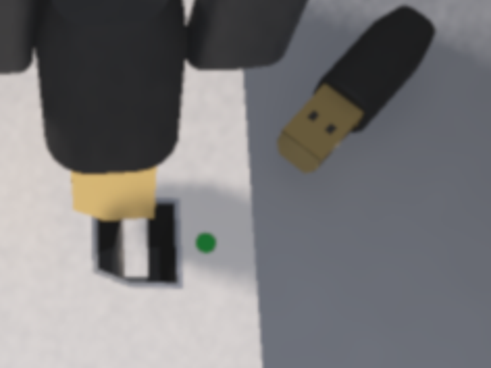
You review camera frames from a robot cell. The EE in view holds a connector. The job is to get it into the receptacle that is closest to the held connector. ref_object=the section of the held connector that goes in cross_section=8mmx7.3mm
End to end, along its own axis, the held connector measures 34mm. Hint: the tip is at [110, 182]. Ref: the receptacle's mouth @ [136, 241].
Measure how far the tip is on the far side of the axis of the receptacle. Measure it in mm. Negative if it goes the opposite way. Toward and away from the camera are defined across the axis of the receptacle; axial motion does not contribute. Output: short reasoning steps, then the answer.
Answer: Tip at [110, 182], receptacle at [136, 241]
Gap along the axis ≈ 4.6 mm
Pushed straight in, it lands at [106, 201]
Its miss has a component of 31.1 px away from the camera
Scale that way ≈ 9.62 px/mm
Offset = 31.1 / 9.62 = 3.2 mm
Answer: +3.2
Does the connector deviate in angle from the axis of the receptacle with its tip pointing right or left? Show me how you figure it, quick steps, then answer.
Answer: Tip at [110, 182]
20 mm back along its center line: [110, 74]
If it were straight, that would be at [134, 81]
The difference has a component of 25.6 px left
At about 12.56 px/mm, that's 25.6 / 12.56 = 2.0 mm
Its upper end leans asin(2.0 / 20) = 6° that way, so its tip points right
Answer: Right
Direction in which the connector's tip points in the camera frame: [0.08, 0.46, 0.88]
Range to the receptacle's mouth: 12.8 cm
